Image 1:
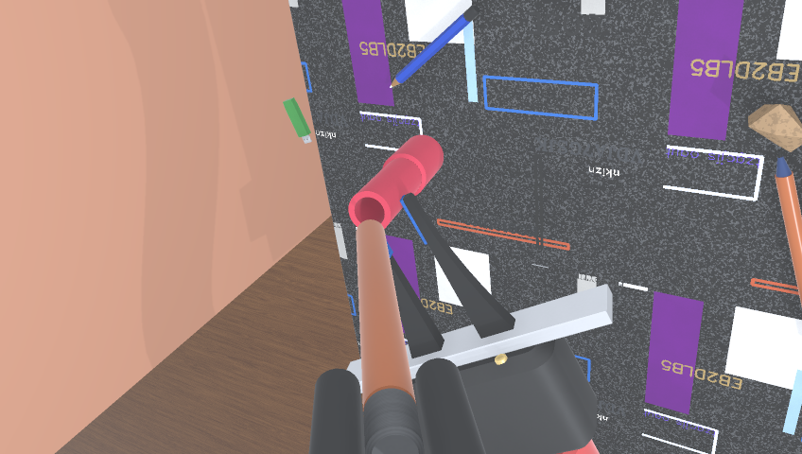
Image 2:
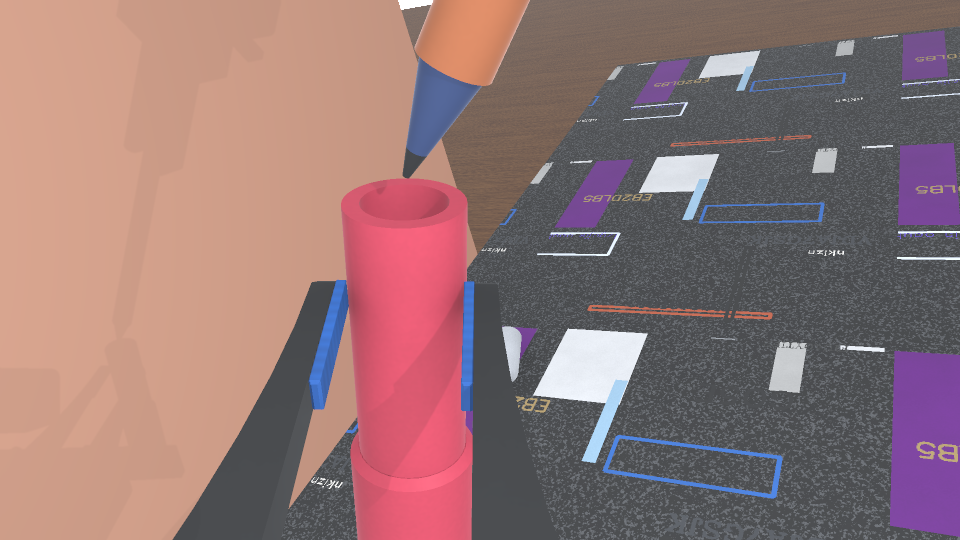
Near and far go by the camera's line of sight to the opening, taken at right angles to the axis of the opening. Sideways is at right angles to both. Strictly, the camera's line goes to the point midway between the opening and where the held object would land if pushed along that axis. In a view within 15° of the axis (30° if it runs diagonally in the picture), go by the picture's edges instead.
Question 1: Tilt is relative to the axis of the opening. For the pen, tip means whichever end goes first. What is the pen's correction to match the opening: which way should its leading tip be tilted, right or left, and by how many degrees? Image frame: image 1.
Right, 11 degrees

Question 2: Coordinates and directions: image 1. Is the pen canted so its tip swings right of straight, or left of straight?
Left

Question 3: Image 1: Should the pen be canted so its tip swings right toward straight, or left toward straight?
Right

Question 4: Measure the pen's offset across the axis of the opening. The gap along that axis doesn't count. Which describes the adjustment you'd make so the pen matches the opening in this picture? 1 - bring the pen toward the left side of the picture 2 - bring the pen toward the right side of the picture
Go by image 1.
1

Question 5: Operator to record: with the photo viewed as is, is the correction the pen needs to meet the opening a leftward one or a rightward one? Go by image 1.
Leftward

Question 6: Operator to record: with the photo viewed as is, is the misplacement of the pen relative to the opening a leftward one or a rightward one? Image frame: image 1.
Rightward

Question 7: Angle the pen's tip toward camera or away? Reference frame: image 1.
toward

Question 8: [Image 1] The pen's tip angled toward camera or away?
away

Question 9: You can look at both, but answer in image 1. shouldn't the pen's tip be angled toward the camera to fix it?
yes
